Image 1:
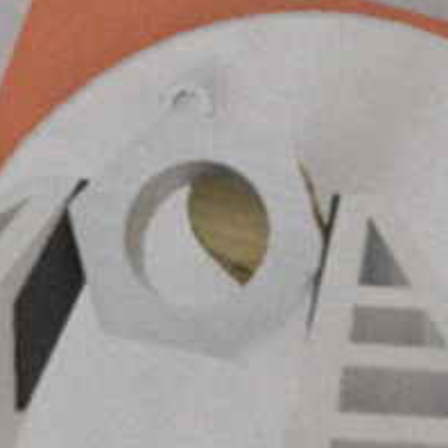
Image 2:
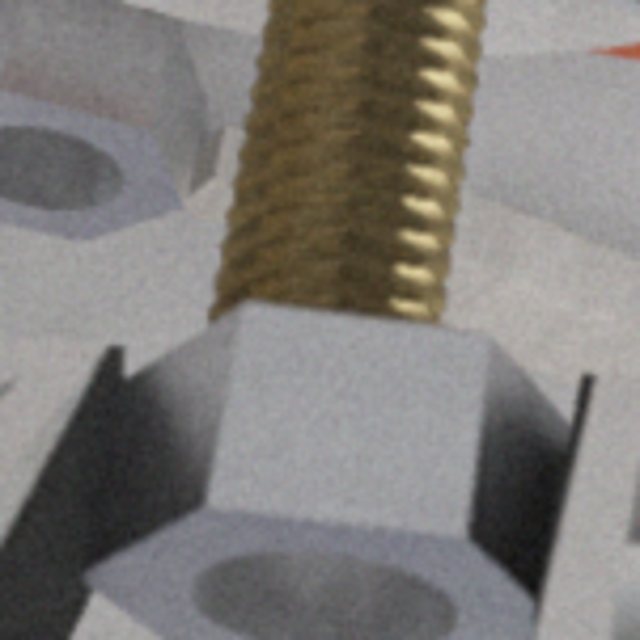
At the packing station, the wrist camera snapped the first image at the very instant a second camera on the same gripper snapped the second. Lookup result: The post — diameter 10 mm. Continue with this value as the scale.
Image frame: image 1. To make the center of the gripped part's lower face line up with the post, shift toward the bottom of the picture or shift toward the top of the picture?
Up

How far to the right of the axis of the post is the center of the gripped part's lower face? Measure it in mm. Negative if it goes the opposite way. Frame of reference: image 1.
-2.6

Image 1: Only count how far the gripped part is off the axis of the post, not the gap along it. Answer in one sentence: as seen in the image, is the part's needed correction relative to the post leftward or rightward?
Its needed correction is rightward.

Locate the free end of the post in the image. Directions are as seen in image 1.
(249,201)

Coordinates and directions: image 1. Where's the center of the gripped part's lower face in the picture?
(211,247)

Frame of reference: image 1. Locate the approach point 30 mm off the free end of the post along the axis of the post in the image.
(197,120)

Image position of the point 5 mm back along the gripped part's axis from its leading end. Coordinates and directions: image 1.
(203,238)

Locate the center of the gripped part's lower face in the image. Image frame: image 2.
(356,404)

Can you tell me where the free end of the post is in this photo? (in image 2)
(309,424)

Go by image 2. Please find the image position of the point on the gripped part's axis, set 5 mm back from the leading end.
(338,520)

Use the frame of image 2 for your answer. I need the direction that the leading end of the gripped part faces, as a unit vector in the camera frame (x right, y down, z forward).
[0.04, -0.81, 0.59]

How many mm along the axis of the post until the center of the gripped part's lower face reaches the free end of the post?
0.8 mm

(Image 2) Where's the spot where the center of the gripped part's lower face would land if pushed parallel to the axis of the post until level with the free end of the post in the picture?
(359,386)

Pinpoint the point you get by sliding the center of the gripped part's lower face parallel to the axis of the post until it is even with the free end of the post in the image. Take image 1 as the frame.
(213,248)

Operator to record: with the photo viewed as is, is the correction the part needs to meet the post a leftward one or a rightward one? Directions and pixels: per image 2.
Leftward

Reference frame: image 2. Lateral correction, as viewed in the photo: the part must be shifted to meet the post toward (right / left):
Left
